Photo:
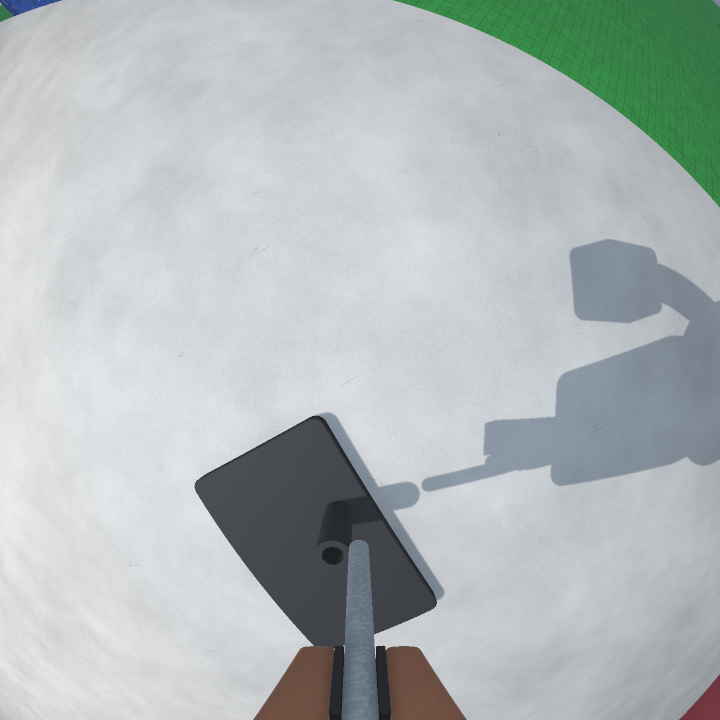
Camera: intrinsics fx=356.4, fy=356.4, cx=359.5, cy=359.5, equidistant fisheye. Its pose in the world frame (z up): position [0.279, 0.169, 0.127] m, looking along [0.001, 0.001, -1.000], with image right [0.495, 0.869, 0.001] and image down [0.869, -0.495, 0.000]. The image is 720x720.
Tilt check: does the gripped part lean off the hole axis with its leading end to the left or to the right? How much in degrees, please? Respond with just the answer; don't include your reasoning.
0 degrees

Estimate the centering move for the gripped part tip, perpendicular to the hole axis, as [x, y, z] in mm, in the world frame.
[-0.5, -8.2, 0.0]

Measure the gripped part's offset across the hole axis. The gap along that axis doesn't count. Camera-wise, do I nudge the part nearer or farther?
farther

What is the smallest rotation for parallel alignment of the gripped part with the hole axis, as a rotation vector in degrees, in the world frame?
[0, 0, 0]

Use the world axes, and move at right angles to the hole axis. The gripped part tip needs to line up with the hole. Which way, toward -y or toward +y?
-y

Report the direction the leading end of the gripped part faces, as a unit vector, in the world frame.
[0.00, 0.00, -1.00]
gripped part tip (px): (358, 548)
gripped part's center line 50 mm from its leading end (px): (360, 689)
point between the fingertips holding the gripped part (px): (360, 656)
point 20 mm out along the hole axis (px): (327, 597)
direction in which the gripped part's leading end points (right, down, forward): [-0.01, 0.00, 1.00]
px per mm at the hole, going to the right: 3.5
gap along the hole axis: 1.4 mm
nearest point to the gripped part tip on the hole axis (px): (332, 558)
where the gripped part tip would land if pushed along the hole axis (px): (358, 545)
